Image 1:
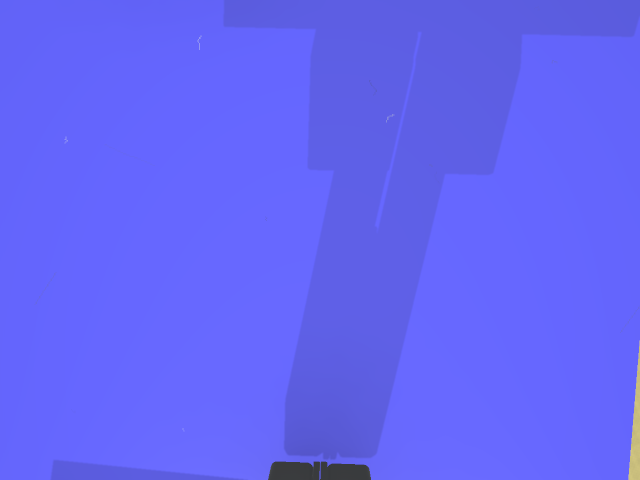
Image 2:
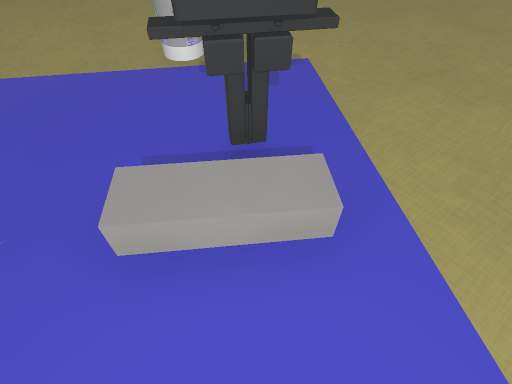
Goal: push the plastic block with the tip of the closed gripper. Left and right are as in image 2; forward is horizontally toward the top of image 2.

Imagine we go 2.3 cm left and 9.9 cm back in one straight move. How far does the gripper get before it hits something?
About 3.9 cm
